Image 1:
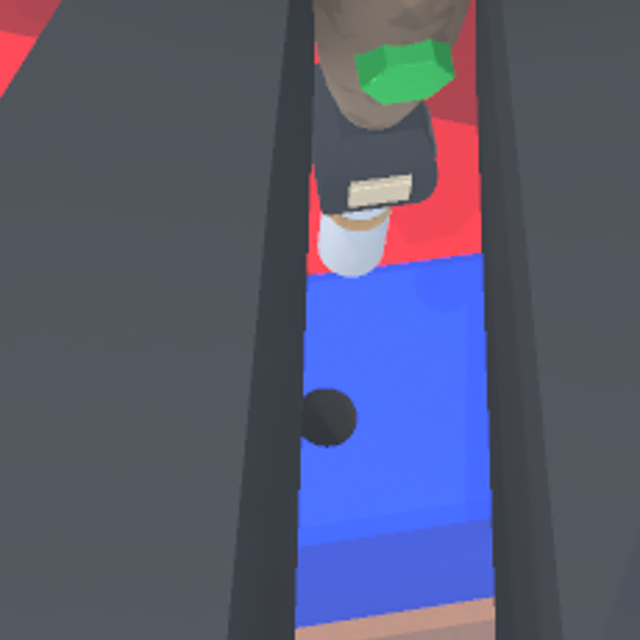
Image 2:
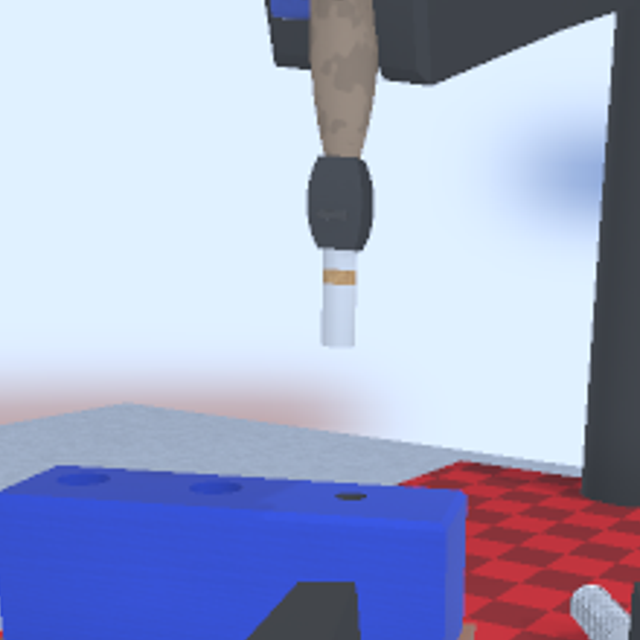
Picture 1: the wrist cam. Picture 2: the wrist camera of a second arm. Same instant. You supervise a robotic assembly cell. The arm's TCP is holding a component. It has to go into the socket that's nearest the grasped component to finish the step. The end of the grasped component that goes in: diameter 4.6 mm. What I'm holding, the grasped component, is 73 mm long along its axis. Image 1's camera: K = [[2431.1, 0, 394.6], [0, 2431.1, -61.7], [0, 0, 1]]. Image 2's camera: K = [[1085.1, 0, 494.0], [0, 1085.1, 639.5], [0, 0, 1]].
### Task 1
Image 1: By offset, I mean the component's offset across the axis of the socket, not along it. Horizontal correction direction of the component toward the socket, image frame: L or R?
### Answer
R
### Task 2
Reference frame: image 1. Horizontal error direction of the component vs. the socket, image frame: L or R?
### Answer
L
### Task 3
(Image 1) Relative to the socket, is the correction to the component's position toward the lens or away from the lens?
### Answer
Toward the lens
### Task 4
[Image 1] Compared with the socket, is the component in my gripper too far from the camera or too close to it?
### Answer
It's too far from the camera.
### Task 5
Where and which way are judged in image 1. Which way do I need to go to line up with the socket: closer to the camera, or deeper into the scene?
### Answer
Closer to the camera.
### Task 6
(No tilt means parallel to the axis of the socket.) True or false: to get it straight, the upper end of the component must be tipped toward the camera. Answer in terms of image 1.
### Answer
False
